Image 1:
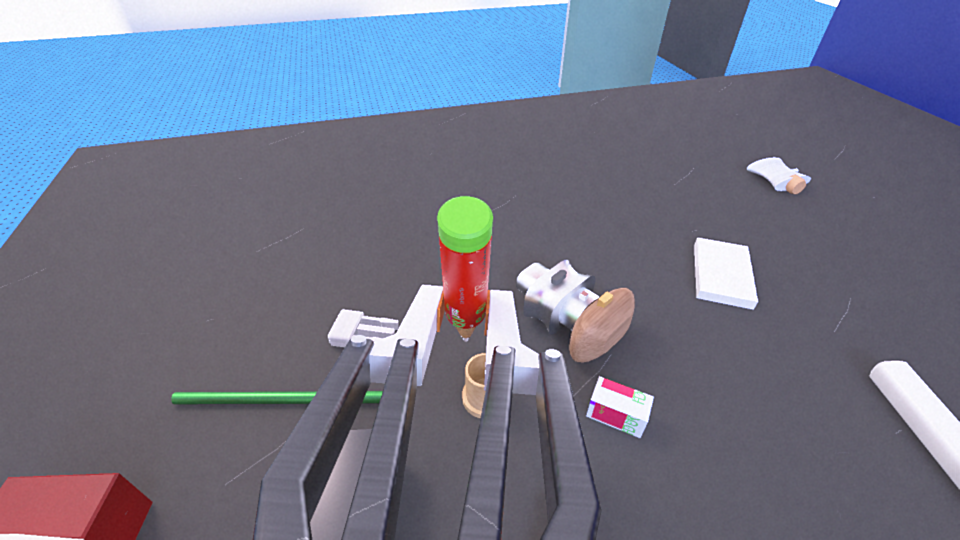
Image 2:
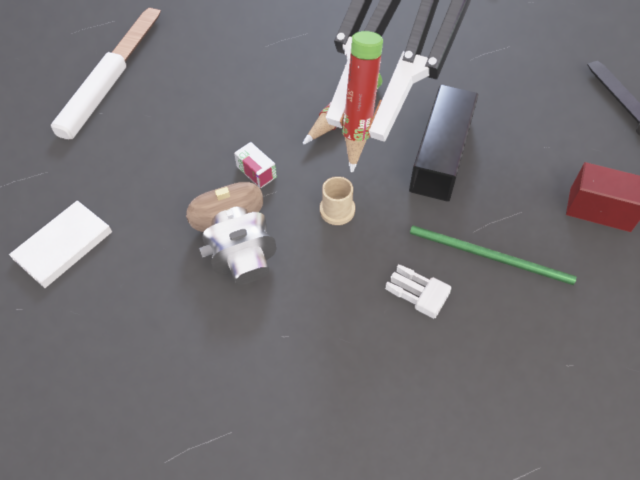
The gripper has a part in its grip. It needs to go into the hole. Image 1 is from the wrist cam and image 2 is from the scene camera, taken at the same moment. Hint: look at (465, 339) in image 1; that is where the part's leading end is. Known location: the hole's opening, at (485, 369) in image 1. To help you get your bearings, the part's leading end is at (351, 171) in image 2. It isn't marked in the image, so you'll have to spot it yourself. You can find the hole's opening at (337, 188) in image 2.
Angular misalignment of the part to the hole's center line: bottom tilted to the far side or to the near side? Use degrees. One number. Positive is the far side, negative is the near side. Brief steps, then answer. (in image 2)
If it were straight, the part would be seen about 39° from end-on
It's seen about 53° from end-on
Its top leans 53 - 39 = 14° to the far side, so its bottom points to the near side
Answer: -14

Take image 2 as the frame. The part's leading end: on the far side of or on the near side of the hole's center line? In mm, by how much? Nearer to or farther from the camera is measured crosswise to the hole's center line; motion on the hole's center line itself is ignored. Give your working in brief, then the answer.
Image 2: bottom at (351, 171), hole at (337, 188)
Image 1: bottom at (465, 339), hole at (485, 369)
Let g be the gap along the axis, d the offset away from image 2's camera, and s the offset to the right in image 2
s ≈ 9.0 mm
In image 2 it looks 11.2 mm out along the axis: 0.61 g + 0.79 d - 0.01 s = 11.2
In image 1 it looks 13.4 mm out along the axis: 0.58 g - 0.76 d - 0.29 s = 13.4
Solving: g = 23.0 mm, d = -3.5 mm
Answer: Near side, 3.5 mm

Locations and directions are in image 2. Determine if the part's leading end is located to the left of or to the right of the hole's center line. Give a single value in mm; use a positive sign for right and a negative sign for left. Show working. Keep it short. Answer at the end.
Bottom at (351, 171), hole at (337, 188)
Gap along the axis ≈ 23.0 mm
Pushed straight in, it lands at (350, 192)
Its miss has a component of 13.4 px right
Scale that way ≈ 1.48 px/mm
Offset = 13.4 / 1.48 = 9.1 mm
Answer: 9.1

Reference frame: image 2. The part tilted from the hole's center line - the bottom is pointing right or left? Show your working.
Bottom at (351, 171)
50 mm back along its center line: (360, 102)
If it were straight, that would be at (354, 115)
The difference has a component of 5.3 px right
At about 1.73 px/mm, that's 5.3 / 1.73 = 3.1 mm
Its top leans asin(3.1 / 50) = 4° that way, so its bottom points left
Answer: Left
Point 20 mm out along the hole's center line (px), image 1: (486, 344)
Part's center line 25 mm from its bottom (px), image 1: (465, 314)
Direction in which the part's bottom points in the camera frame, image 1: [-0.02, 0.55, 0.83]
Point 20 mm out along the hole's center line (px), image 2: (338, 169)
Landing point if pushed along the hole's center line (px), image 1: (466, 369)

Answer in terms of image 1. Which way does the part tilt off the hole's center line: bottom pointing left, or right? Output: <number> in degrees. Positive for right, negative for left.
-1
